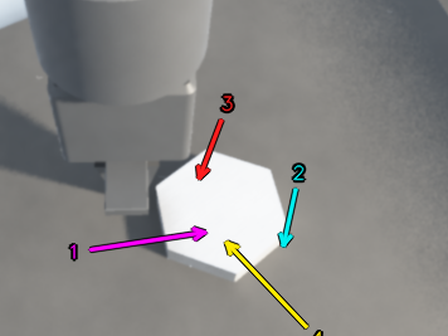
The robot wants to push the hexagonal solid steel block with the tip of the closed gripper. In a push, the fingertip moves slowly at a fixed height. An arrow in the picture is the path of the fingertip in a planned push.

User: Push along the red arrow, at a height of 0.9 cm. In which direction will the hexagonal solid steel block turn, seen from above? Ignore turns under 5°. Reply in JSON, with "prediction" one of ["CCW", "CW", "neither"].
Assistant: {"prediction": "CCW"}
